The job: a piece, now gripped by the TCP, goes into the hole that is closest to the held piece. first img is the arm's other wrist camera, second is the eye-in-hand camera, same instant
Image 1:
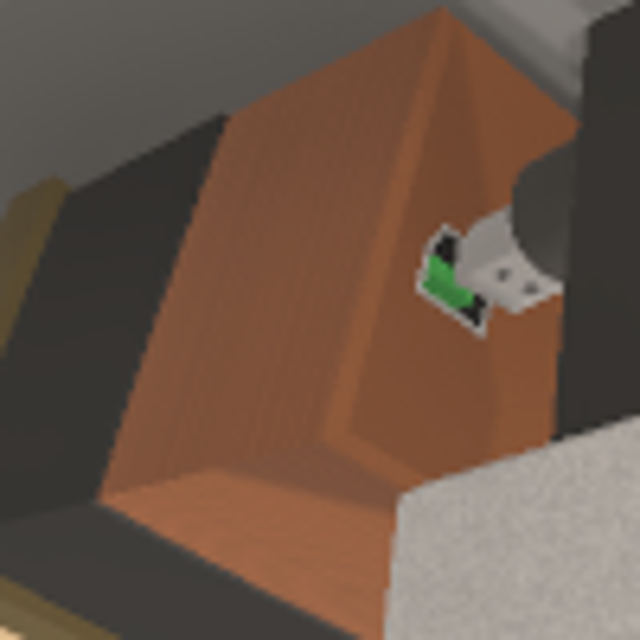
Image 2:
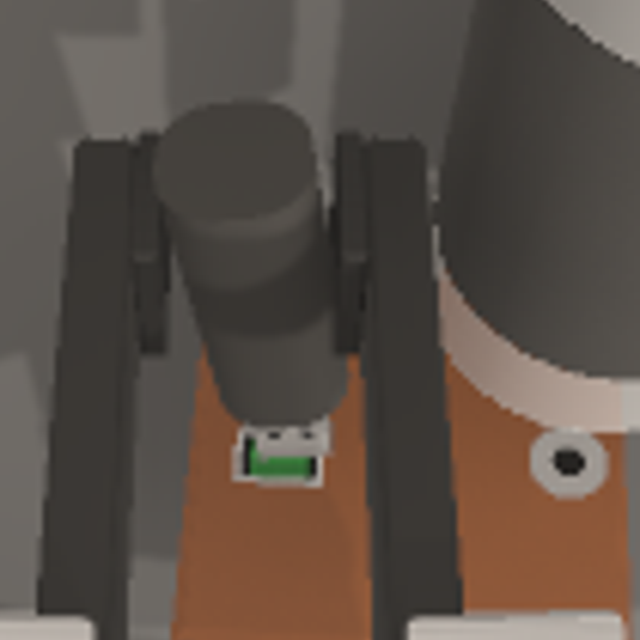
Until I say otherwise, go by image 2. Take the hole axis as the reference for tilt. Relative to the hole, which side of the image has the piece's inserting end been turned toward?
Right
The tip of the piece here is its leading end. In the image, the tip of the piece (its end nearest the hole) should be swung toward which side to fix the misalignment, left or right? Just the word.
left
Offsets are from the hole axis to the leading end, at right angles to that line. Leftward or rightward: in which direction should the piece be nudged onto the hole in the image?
Leftward
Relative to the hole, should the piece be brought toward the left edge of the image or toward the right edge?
It should be brought toward the left edge.
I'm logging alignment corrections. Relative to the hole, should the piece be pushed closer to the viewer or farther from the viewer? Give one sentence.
It should be pushed closer to the viewer.
